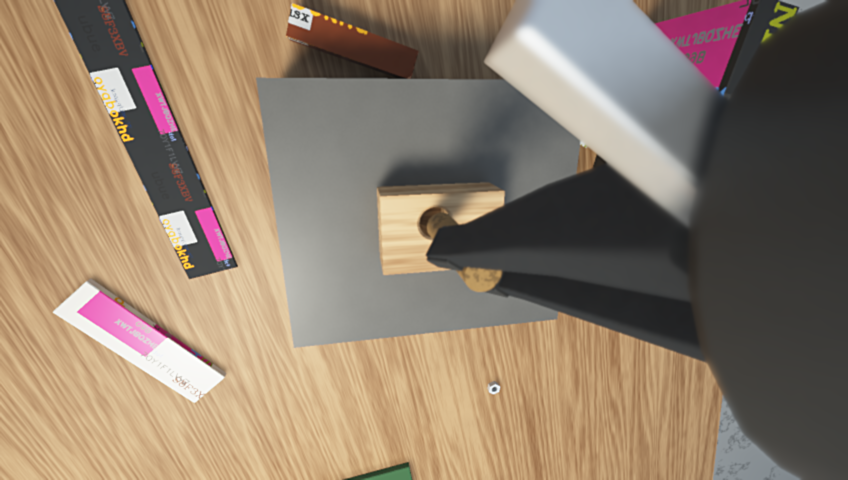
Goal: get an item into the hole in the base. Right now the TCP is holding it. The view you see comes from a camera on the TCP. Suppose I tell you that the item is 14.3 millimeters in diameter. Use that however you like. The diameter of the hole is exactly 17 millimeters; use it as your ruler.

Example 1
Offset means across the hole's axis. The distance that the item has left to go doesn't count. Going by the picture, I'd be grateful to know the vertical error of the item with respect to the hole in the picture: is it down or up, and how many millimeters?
Up, 1.1 mm

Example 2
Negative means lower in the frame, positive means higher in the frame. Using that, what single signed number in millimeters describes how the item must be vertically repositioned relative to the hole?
-1.1 mm

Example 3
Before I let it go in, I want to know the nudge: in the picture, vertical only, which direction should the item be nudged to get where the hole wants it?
Down

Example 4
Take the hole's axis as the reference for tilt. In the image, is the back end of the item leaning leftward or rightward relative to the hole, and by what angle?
Rightward, 2°

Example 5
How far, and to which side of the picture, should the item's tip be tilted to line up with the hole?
2° to the right

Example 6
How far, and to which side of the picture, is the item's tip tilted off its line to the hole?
2° to the left
